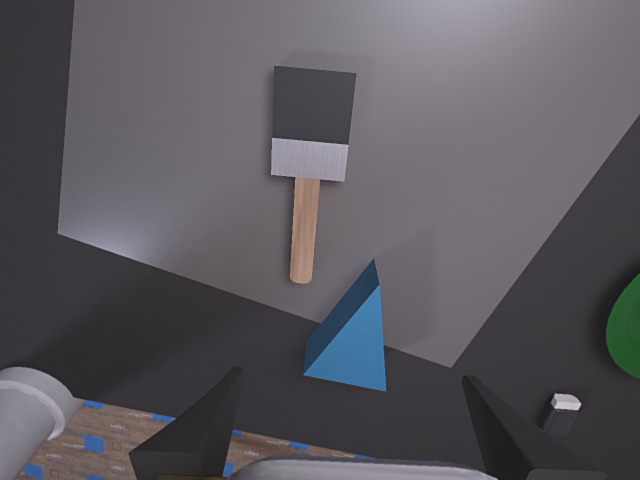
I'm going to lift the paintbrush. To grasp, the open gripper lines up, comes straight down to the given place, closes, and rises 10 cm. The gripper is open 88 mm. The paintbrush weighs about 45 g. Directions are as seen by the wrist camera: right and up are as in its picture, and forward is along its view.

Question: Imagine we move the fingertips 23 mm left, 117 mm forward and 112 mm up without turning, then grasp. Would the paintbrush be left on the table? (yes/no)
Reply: no

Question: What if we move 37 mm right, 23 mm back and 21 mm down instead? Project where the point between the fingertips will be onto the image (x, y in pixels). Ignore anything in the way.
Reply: (467, 463)

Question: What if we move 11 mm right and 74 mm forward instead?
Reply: (358, 328)

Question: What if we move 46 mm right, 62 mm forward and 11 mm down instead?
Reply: (422, 353)

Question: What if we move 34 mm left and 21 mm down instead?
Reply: (268, 427)

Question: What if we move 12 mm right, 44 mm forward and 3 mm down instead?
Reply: (367, 347)

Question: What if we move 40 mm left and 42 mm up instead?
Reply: (254, 271)
